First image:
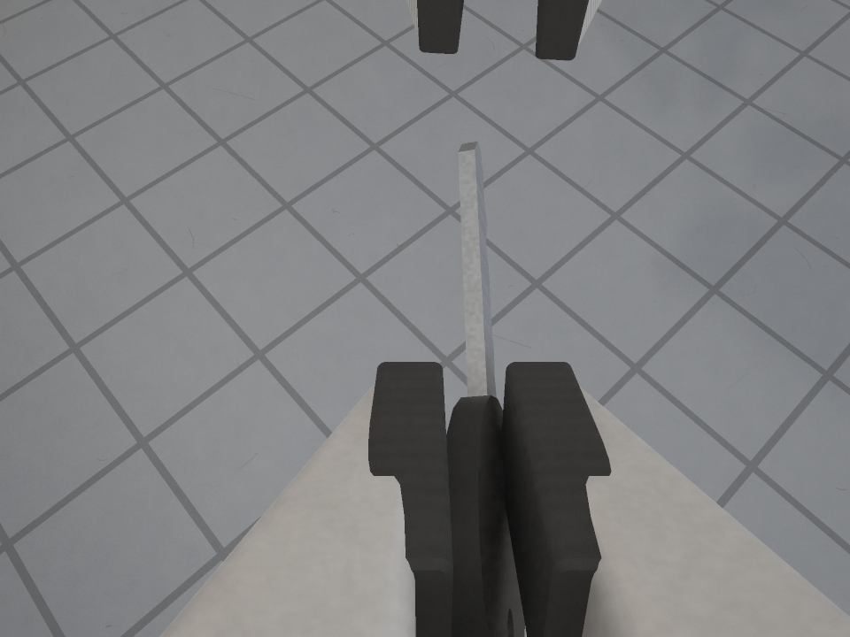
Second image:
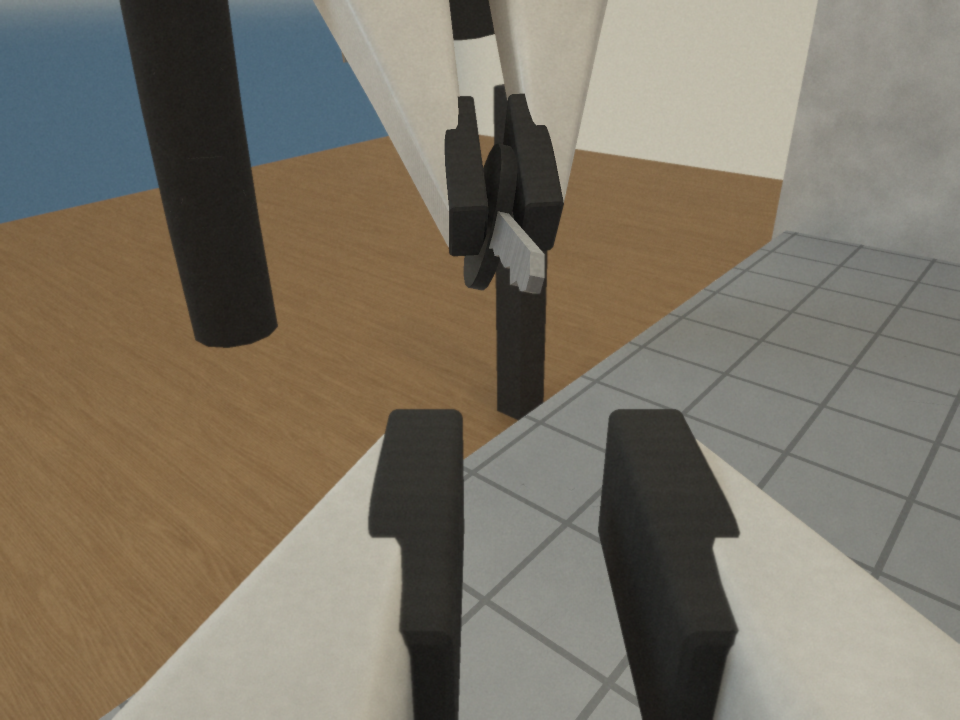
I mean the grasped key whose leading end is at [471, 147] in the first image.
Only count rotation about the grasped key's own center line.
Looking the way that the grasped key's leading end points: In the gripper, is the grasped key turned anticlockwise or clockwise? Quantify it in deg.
15° anticlockwise
